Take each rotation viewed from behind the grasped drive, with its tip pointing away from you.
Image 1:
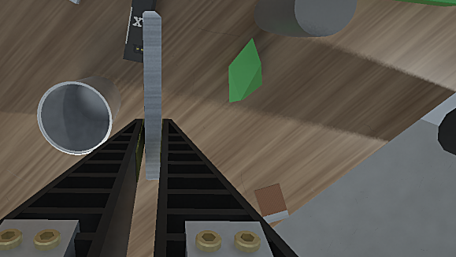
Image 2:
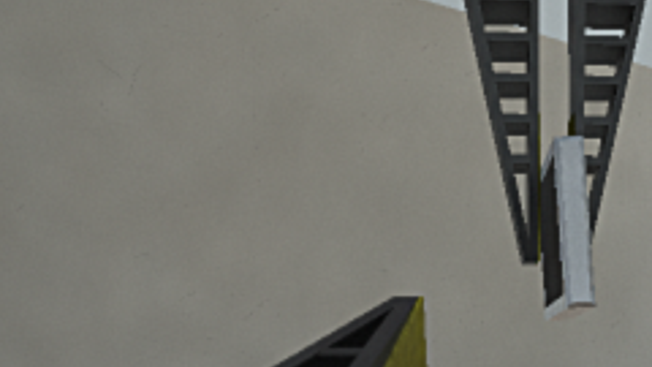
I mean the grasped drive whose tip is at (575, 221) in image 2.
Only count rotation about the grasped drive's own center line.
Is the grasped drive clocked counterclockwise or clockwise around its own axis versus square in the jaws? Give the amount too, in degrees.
Clockwise, 4°
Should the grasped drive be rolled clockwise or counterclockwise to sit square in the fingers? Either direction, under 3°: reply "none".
Counterclockwise
